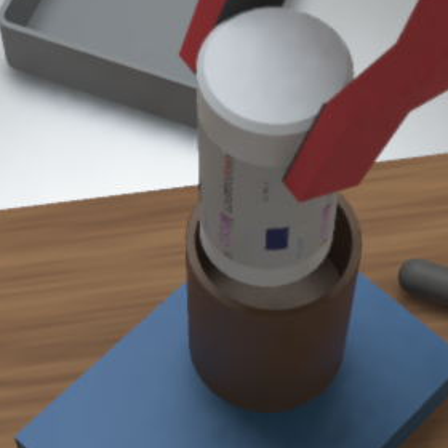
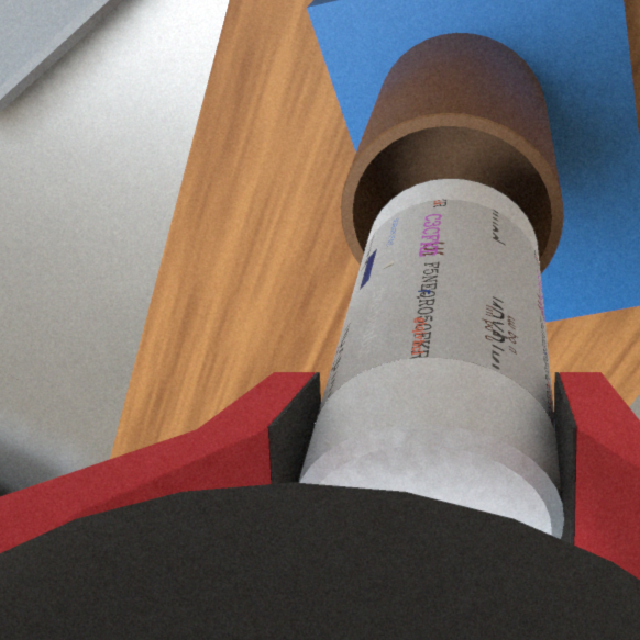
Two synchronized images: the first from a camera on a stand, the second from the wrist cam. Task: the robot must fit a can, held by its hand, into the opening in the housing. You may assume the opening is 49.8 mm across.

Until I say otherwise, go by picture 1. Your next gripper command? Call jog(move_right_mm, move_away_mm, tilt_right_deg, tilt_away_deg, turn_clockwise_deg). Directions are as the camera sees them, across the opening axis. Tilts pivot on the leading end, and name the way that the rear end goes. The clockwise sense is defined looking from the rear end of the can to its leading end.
jog(2.5, 2.7, 0, 0, 0)
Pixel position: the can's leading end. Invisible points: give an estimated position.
(266, 231)
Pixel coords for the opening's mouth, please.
(273, 239)
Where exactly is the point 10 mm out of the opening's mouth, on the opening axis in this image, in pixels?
(274, 223)
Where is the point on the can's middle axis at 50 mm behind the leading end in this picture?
(271, 138)
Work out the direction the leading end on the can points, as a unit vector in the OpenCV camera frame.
[-0.02, 0.45, 0.89]
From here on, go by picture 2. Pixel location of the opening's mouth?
(452, 221)
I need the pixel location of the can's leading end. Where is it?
(453, 252)
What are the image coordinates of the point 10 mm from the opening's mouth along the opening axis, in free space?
(450, 241)
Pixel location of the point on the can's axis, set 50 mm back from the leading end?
(441, 387)
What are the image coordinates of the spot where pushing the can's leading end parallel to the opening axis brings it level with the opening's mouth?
(455, 234)
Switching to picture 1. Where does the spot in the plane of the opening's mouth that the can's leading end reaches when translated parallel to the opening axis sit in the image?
(265, 246)
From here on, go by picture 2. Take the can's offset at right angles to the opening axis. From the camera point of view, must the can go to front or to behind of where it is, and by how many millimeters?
To front, 4 mm
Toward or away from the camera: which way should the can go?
Toward the camera
